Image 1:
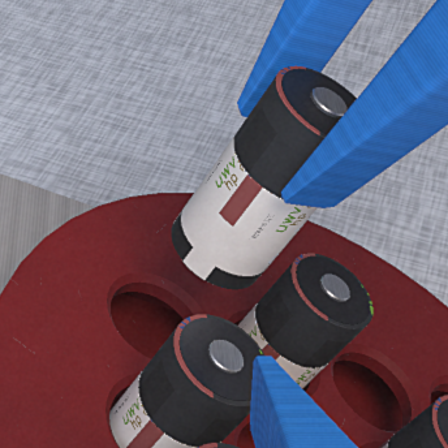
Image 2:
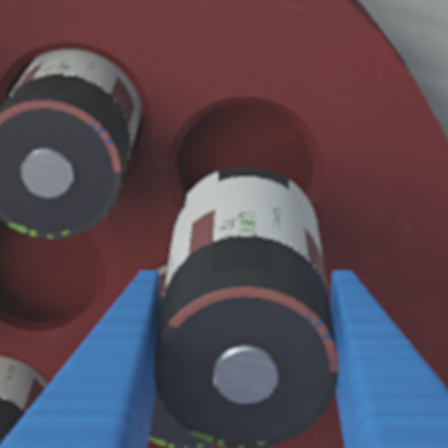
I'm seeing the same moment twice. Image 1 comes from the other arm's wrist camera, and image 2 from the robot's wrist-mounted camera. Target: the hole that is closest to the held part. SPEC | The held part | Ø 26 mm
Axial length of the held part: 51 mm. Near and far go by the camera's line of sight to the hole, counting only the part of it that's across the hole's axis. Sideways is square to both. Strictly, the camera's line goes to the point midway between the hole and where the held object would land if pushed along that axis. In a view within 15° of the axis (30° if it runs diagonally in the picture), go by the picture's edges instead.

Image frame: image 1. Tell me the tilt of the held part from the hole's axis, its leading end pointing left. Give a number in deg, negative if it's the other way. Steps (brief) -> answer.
Leading end at (215, 250)
50 mm back along its center line: (327, 104)
If it were straight, that would be at (327, 103)
The difference has a component of 0.1 px right
At about 4.53 px/mm, that's 0.1 / 4.53 = 0.0 mm
Its back end leans asin(0.0 / 50) = 0° that way
Final answer: 0

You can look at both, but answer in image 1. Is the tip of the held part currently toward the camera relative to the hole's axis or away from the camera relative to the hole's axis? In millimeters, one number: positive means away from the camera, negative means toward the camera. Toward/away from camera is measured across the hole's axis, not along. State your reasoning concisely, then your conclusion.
Image 1: leading end at (215, 250), hole at (160, 317)
Image 2: leading end at (246, 233), hole at (244, 172)
Let g be the gap along the axis, d the offset away from image 1's camera, and s the offset to the right in image 1
s ≈ 0.8 mm
In image 1 it looks 22.3 mm out along the axis: 0.76 g + 0.65 d = 22.3
In image 2 it looks 0.1 mm across the axis (right is positive): 0.68 d - 0.73 s = 0.1
Solving: g = 28.5 mm, d = 1.0 mm
Final answer: +1.0

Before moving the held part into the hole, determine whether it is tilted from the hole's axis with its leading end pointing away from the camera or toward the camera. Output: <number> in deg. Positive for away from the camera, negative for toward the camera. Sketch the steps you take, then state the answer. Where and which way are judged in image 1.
If it were straight, the held part would be seen about 54° from end-on
It's seen about 54° from end-on
Its back end leans 54 - 54 = 0°
Final answer: 0

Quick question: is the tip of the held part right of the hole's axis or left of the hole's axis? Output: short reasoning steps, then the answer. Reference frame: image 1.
Leading end at (215, 250), hole at (160, 317)
Gap along the axis ≈ 28.6 mm
Pushed straight in, it lands at (163, 317)
Its miss has a component of 3.0 px right
Scale that way ≈ 3.59 px/mm
Offset = 3.0 / 3.59 = 0.8 mm
Final answer: Right

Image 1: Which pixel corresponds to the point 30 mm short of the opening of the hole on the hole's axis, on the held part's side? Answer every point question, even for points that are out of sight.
(213, 247)

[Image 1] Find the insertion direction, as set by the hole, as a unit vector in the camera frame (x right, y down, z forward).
[-0.41, 0.59, 0.69]

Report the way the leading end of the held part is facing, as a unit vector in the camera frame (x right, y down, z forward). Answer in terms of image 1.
[-0.41, 0.59, 0.70]

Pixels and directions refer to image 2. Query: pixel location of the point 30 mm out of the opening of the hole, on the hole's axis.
(245, 229)

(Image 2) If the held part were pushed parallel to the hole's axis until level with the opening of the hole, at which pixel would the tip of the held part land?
(244, 178)

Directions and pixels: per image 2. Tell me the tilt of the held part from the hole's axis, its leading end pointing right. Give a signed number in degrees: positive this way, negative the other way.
0
